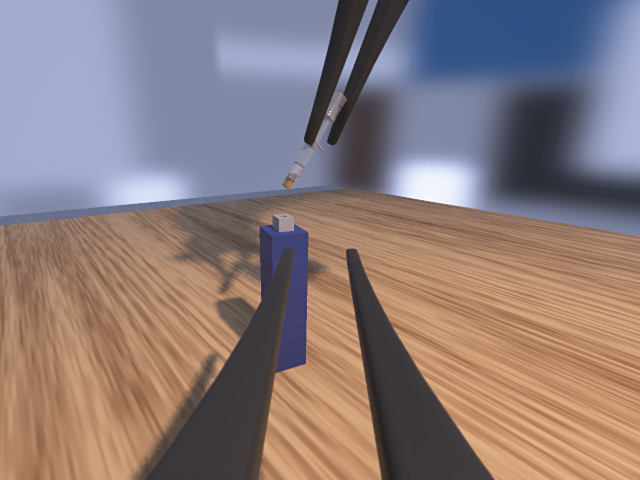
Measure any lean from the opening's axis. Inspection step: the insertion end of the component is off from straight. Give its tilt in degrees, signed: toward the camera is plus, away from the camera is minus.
15°
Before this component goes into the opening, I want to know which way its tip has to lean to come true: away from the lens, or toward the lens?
Away from the lens
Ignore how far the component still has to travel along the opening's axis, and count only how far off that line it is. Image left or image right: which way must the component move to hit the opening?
Image left
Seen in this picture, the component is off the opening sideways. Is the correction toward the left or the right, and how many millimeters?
Toward the left, 1.5 mm
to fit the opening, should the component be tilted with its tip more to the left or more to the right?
right
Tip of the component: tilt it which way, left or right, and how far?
31° to the right
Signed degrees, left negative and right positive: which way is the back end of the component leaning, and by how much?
+31°
